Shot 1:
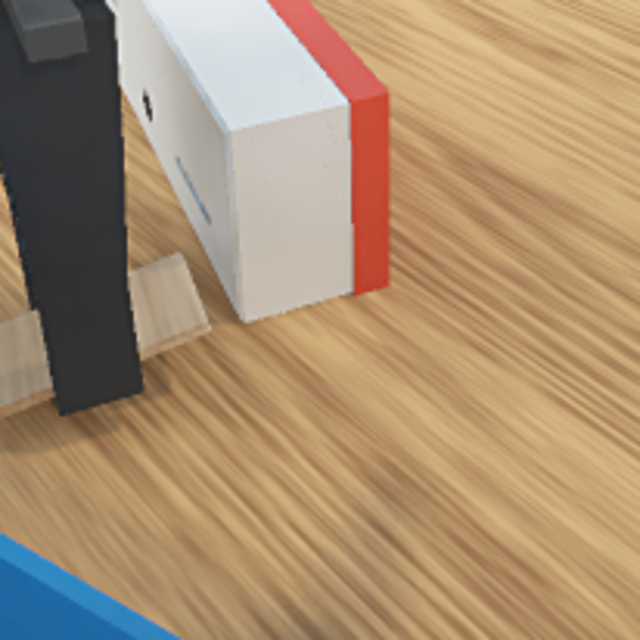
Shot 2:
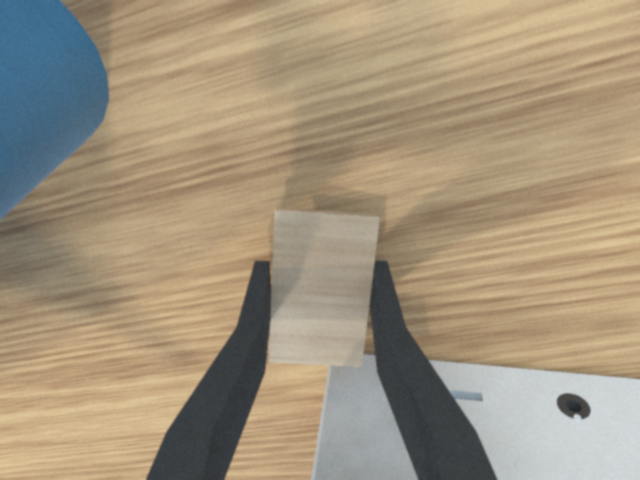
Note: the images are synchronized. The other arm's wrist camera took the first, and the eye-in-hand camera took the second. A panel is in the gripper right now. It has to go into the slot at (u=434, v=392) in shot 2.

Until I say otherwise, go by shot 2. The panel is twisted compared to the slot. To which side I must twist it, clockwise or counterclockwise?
Clockwise
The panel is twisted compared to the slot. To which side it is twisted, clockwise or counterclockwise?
Counterclockwise
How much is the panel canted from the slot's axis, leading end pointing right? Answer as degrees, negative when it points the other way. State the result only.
-3
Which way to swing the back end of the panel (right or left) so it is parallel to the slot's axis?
Left
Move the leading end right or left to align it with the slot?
Right
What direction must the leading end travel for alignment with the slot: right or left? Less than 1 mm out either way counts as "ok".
Right
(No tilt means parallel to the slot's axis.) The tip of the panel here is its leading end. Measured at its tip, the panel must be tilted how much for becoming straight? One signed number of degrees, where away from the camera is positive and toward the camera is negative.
+12°
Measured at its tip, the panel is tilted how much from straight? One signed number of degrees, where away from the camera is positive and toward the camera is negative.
-12°
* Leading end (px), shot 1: (196, 289)
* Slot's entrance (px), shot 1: (191, 187)
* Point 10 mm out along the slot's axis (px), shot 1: (150, 197)
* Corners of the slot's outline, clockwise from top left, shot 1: (174, 150), (209, 216), (210, 227), (175, 162)
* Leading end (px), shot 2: (315, 362)
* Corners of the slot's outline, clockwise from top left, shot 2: (388, 383), (482, 392), (483, 401), (387, 392)
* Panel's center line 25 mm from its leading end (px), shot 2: (321, 292)
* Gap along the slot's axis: 9.9 mm
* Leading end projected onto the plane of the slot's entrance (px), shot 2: (315, 383)
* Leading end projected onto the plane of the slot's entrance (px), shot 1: (240, 277)
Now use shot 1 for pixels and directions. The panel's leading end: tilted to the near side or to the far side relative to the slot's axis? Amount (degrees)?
9° to the near side
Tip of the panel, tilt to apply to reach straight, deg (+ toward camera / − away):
-9°
